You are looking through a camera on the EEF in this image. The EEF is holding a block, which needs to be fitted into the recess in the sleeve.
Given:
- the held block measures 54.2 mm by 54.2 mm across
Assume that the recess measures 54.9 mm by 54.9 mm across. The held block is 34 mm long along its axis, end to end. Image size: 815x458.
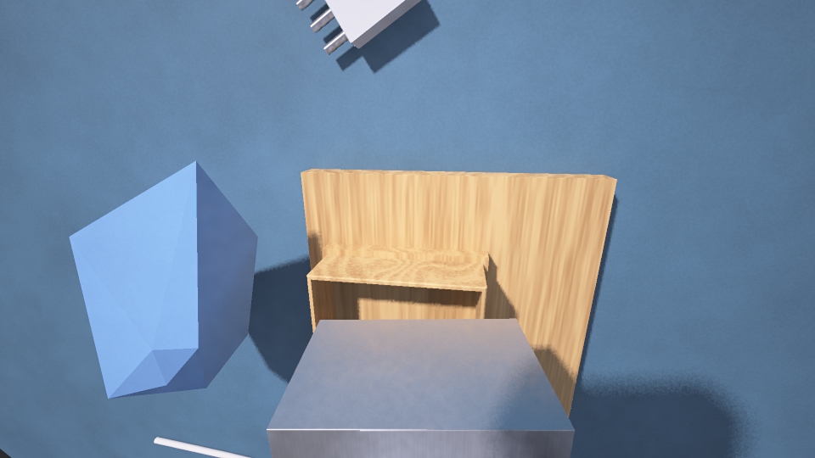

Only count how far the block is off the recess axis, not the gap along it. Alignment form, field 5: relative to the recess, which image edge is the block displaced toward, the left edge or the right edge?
Right edge
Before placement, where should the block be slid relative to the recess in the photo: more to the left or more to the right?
It should be slid more to the left.
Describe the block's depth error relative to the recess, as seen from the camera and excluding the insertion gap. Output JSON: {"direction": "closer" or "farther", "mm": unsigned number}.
{"direction": "farther", "mm": 0.8}
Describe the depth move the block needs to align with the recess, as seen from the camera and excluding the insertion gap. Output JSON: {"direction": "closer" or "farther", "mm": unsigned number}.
{"direction": "closer", "mm": 0.8}
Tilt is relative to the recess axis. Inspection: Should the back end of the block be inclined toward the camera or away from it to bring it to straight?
The back end should be inclined 2° away from the camera.
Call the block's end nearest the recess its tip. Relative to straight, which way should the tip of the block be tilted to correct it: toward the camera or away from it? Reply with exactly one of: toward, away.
toward
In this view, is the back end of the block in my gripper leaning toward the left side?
No
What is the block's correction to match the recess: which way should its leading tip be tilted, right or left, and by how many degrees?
Right, 7 degrees
